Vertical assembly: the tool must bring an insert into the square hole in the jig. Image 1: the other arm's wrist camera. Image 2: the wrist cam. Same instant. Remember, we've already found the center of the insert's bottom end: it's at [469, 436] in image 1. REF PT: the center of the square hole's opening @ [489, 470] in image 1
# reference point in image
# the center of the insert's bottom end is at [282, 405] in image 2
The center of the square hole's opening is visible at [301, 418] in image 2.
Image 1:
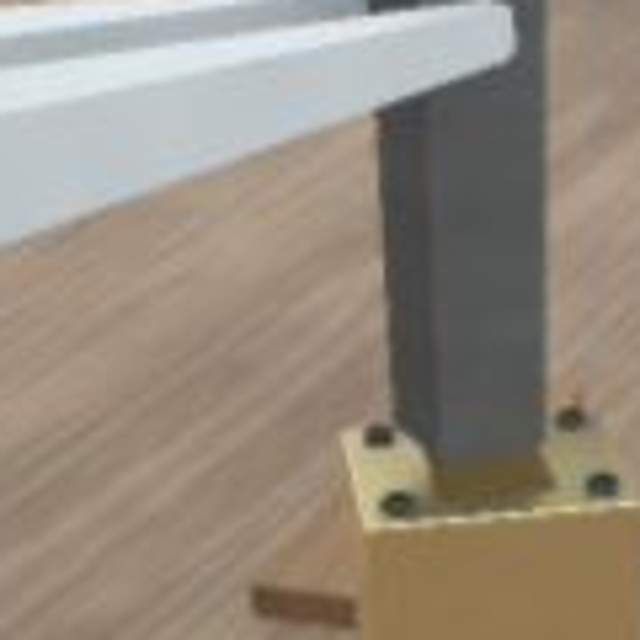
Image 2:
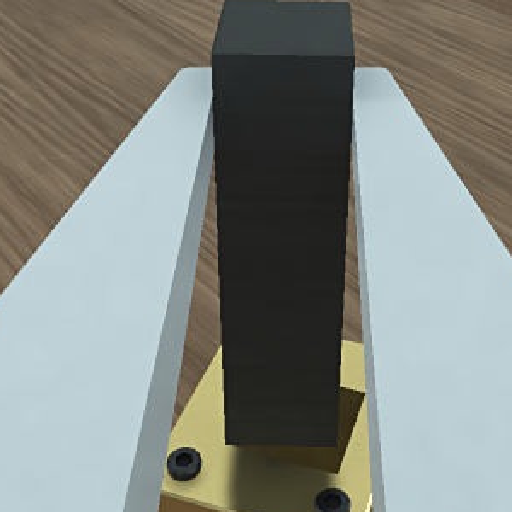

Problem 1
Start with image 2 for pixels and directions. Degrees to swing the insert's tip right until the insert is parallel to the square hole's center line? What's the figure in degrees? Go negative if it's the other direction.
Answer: 0.2
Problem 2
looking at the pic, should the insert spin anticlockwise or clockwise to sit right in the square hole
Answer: clockwise
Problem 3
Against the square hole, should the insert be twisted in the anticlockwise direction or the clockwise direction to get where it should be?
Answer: clockwise
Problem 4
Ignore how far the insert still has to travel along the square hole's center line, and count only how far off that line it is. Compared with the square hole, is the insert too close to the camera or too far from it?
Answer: Too close
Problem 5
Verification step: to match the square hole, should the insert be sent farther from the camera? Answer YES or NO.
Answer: YES
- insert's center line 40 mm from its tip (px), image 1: [460, 165]
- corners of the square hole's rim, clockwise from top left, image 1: [423, 451], [537, 441], [558, 490], [438, 501]
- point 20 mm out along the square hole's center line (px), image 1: [485, 344]
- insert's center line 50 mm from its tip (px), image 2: [284, 149]
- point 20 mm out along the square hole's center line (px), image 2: [302, 329]
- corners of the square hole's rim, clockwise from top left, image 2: [269, 368], [366, 392], [337, 474], [232, 445]
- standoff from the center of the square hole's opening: 4.8 mm
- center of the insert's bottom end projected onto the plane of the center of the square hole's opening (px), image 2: [282, 425]
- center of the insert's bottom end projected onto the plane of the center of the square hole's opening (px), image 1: [470, 465]
